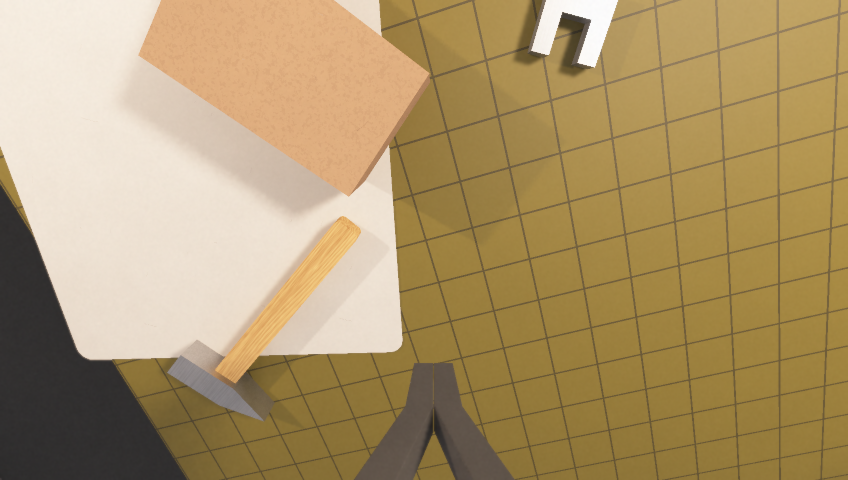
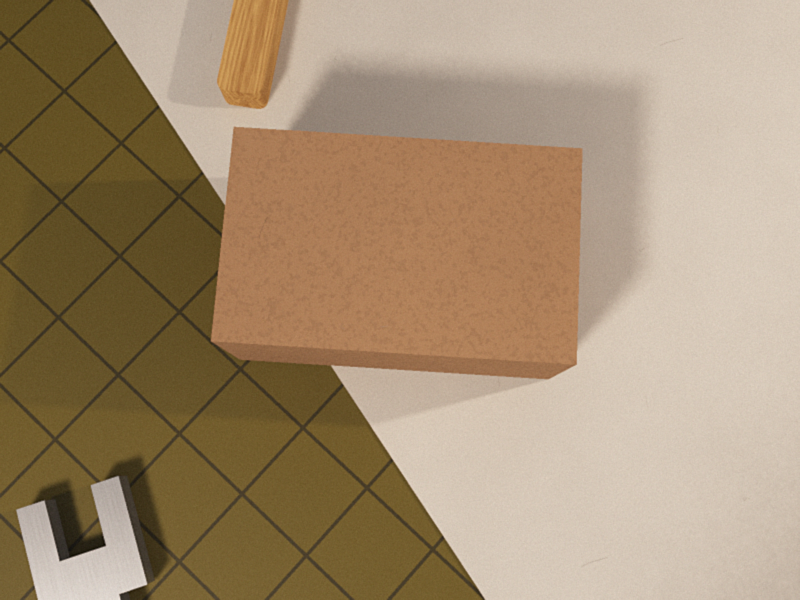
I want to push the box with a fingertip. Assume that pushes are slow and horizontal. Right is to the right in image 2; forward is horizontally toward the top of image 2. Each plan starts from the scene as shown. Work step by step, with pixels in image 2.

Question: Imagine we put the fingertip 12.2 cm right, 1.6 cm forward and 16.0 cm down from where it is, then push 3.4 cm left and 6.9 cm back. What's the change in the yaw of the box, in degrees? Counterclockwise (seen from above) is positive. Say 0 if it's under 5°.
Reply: Center of mass: (400, 260)
Path: (365, 108) to (289, 250)
Looking along the push, its line passes 5.0 cm right of the center of mass.
Pushing on the right turns it counterclockwise.
Answer: 31

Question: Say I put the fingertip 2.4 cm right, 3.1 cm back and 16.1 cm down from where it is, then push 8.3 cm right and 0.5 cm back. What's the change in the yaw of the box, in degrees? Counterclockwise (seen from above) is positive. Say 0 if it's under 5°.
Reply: Center of mass: (400, 260)
Path: (152, 204) to (332, 215)
Looking along the push, its line passes 2.5 cm left of the center of mass.
Pushing on the left turns it clockwise.
Answer: -21
